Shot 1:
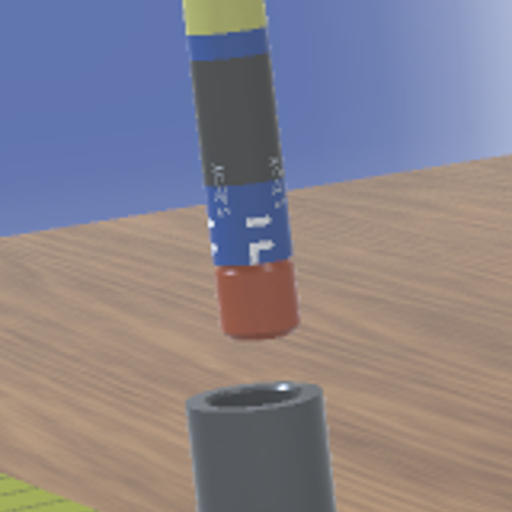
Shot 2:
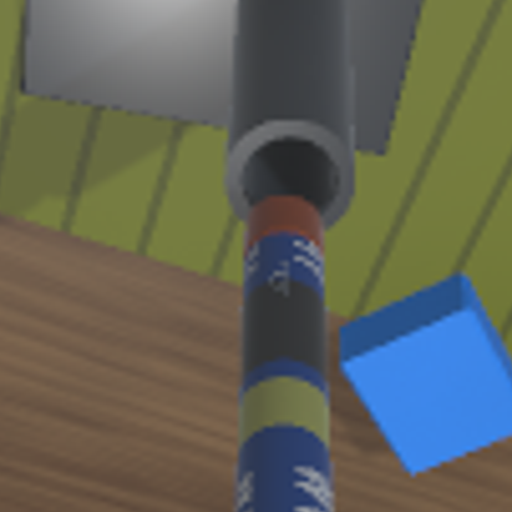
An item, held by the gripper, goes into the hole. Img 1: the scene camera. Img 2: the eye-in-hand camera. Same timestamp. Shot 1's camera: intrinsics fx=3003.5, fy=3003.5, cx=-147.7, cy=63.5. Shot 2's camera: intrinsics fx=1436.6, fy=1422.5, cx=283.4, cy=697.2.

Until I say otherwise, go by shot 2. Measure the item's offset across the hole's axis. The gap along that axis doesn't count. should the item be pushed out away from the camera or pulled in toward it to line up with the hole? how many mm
pulled in toward the camera, 2 mm
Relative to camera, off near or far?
Far
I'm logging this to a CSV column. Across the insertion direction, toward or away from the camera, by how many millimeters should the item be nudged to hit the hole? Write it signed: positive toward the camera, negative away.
2
